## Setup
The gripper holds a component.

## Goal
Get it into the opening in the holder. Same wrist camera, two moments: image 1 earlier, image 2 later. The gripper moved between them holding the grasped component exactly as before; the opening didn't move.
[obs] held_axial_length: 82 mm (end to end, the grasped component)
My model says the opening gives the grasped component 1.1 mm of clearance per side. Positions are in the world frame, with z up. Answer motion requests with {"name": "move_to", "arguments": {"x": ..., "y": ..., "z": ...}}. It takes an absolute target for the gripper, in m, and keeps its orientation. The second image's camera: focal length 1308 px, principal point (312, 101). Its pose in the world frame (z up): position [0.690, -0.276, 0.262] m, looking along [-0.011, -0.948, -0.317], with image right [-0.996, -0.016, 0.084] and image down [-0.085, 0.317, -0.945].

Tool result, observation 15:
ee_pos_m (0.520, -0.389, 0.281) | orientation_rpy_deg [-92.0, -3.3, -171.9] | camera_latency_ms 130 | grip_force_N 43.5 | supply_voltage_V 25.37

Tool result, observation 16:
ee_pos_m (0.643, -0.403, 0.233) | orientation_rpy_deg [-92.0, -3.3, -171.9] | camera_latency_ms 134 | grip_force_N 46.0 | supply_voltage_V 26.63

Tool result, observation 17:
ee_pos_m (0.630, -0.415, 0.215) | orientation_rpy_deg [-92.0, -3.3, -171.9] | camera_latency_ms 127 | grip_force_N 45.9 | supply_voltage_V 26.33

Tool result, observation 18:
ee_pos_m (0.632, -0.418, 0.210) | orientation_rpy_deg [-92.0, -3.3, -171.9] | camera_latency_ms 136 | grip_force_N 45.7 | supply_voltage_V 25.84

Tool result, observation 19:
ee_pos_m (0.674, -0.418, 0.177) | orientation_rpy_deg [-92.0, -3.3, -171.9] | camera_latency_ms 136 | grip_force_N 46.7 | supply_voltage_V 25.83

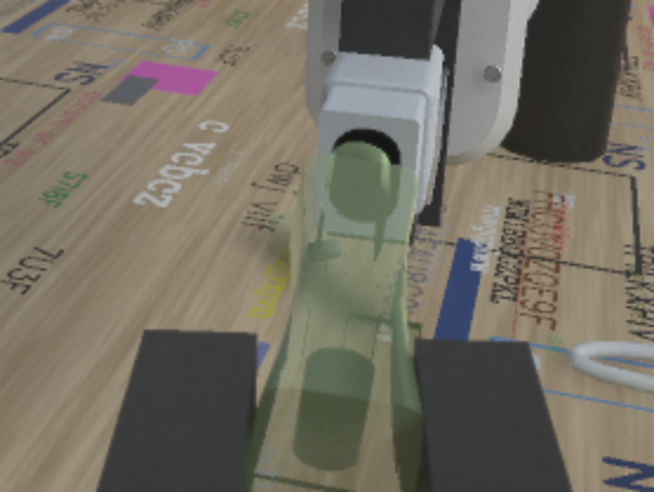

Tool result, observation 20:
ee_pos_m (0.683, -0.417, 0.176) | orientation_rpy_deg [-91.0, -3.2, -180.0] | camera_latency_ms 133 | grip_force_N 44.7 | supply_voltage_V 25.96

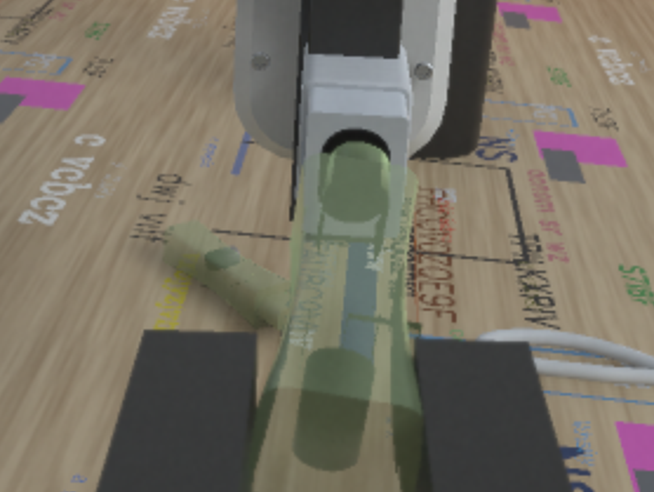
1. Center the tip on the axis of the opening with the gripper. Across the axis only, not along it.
{"name": "move_to", "arguments": {"x": 0.683, "y": -0.417, "z": 0.172}}
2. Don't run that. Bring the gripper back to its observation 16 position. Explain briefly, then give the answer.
Now at (0.683, -0.417, 0.176)
Move by (-0.040, 0.014, 0.057)
x: 0.683 - 0.040 = 0.643
y: -0.417 + 0.014 = -0.403
z: 0.176 + 0.057 = 0.233
So: {"name": "move_to", "arguments": {"x": 0.643, "y": -0.403, "z": 0.233}}
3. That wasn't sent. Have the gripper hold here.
{"name": "move_to", "arguments": {"x": 0.683, "y": -0.417, "z": 0.176}}
